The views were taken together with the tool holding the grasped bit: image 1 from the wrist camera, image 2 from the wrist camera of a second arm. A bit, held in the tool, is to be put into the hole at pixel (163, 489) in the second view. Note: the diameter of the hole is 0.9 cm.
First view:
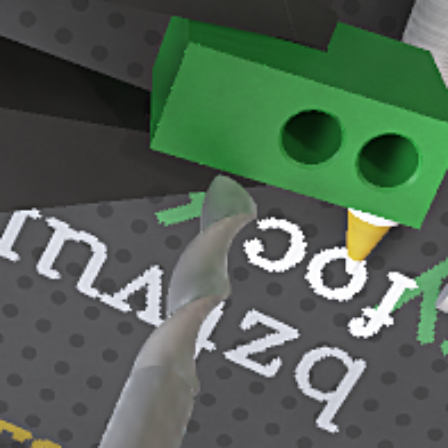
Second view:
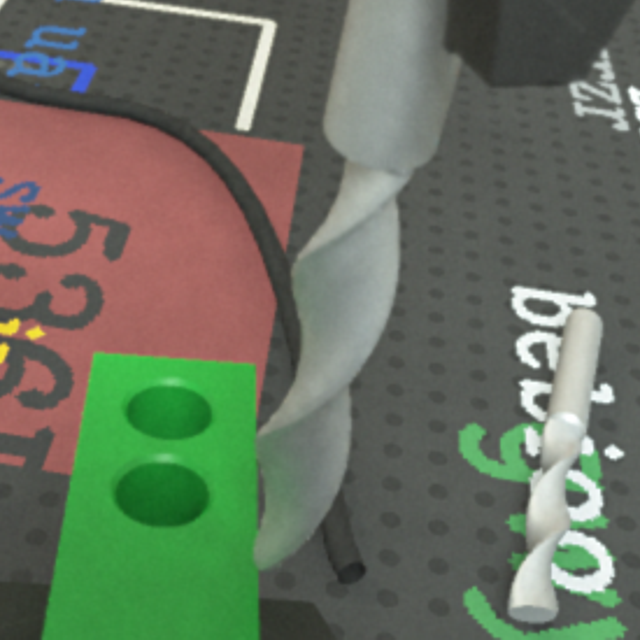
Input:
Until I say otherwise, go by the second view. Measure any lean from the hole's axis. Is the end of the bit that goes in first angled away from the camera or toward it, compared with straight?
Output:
away
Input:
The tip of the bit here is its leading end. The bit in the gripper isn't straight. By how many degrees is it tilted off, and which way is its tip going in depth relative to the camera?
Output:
13°, tip away from the camera
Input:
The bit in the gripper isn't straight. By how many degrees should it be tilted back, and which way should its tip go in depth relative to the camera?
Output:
13°, tip toward the camera
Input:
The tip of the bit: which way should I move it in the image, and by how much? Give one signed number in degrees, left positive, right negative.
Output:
-4°
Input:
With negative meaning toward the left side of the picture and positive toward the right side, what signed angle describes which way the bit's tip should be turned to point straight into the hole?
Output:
+4°
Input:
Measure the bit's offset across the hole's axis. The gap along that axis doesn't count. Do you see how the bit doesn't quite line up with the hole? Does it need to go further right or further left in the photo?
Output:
It needs to go further left.
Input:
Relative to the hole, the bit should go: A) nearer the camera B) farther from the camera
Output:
B
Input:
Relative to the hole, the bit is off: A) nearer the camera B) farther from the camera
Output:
A
